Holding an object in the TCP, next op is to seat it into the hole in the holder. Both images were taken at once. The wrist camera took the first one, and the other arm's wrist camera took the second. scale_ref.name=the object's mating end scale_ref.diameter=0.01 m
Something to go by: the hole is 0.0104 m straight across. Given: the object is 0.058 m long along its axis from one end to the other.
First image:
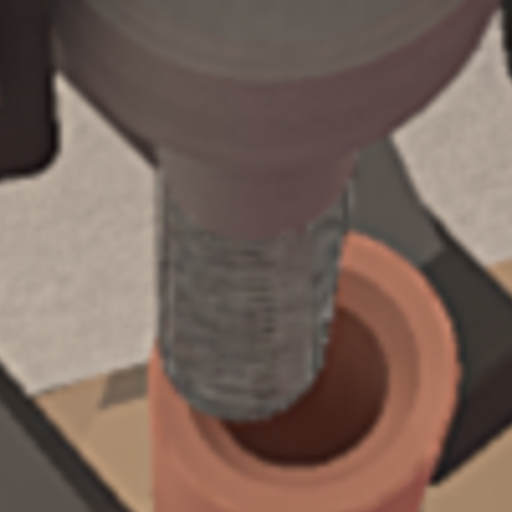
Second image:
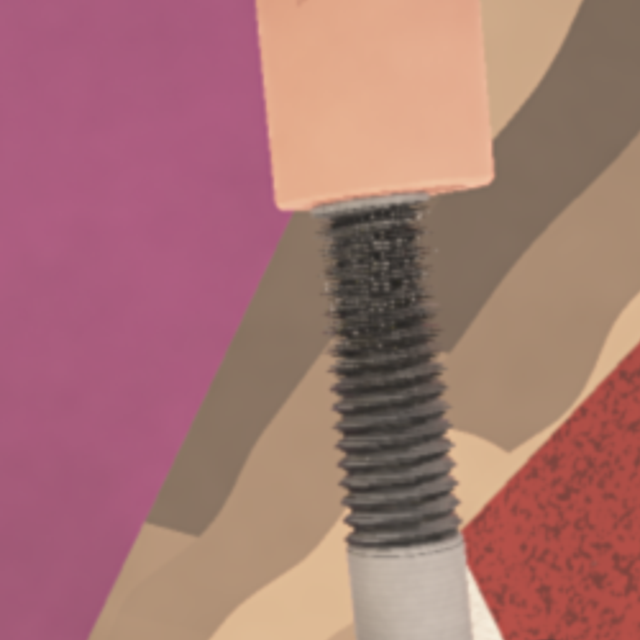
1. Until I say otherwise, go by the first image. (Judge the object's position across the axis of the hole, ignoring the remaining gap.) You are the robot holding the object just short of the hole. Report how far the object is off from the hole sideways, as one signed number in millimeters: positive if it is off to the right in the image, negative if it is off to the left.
-3.7 mm
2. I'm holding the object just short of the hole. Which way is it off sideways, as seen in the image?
Left.
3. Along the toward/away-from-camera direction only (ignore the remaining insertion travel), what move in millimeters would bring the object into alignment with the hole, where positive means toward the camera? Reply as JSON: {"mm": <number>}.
{"mm": 1.6}
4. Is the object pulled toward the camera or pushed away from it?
pushed
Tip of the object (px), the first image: (241,342)
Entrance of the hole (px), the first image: (301,374)
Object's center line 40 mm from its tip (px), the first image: (266,35)
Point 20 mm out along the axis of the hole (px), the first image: (318,251)
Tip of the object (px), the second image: (368,198)
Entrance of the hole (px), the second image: (383,196)
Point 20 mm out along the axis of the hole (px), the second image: (404,430)
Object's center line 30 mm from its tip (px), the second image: (405,557)
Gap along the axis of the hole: 0.2 mm
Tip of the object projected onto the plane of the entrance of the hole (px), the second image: (368,196)
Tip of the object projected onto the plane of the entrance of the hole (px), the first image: (241,343)
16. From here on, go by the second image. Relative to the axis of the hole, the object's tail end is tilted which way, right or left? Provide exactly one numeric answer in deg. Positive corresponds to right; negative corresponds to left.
1
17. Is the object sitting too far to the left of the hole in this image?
Yes
